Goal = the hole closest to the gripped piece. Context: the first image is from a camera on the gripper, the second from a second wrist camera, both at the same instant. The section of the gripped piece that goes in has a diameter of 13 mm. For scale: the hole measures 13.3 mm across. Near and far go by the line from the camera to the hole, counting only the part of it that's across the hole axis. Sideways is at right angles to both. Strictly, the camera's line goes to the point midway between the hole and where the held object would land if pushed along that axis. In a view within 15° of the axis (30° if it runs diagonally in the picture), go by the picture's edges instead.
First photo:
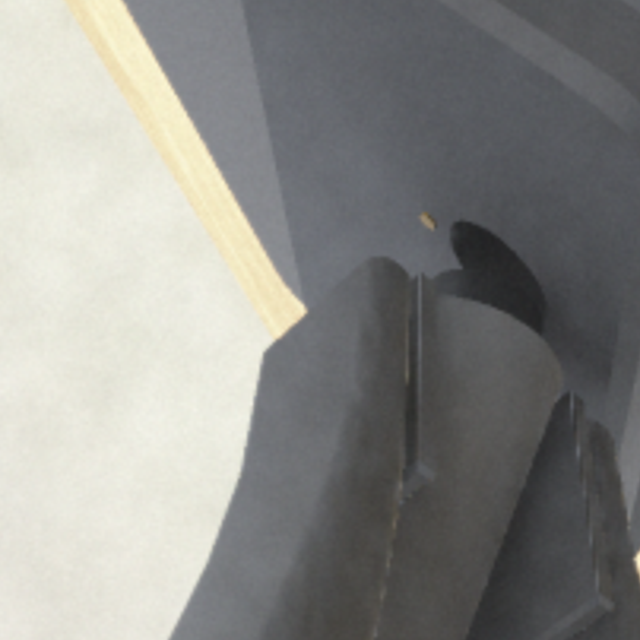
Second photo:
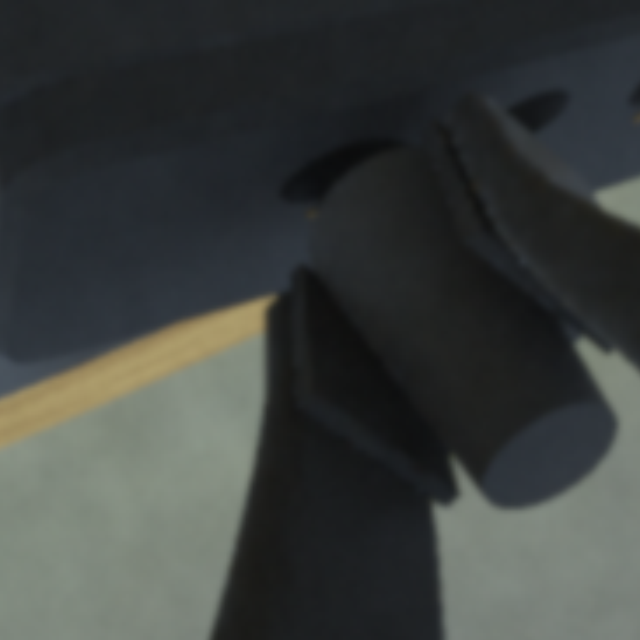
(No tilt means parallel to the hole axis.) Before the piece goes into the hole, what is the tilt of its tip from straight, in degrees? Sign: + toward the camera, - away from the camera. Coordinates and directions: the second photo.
-27°
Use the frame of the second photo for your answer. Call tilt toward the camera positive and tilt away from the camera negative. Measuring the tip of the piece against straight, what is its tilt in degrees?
-27°
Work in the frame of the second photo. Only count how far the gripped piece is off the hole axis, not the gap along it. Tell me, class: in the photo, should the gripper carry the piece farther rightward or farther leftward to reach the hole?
It should carry it farther leftward.
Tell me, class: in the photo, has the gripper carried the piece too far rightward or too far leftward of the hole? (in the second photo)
It has carried it too far rightward.
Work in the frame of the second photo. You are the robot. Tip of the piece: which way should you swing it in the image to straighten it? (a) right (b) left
a
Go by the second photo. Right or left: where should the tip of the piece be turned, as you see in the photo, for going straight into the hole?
right
